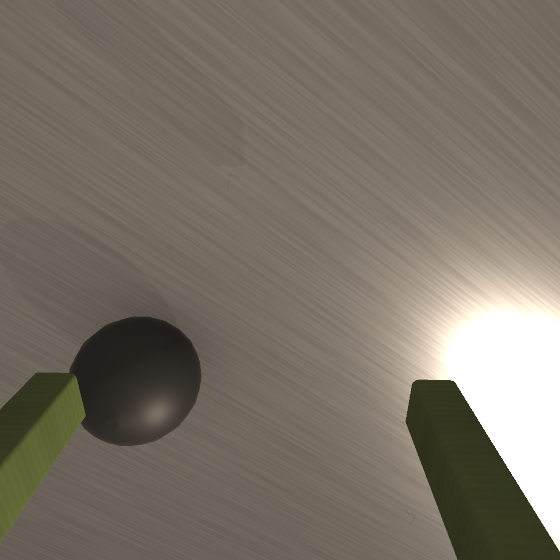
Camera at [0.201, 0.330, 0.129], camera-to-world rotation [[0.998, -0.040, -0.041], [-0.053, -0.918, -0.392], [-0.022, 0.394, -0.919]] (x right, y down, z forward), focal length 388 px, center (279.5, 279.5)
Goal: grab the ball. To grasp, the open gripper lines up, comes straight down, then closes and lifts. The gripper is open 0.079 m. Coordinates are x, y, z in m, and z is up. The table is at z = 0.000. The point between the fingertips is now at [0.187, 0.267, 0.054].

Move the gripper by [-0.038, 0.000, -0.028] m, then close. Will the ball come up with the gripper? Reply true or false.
false

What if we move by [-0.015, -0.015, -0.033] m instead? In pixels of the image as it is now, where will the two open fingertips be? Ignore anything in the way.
[96, 367] and [331, 371]

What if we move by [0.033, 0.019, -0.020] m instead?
[220, 286] and [517, 290]
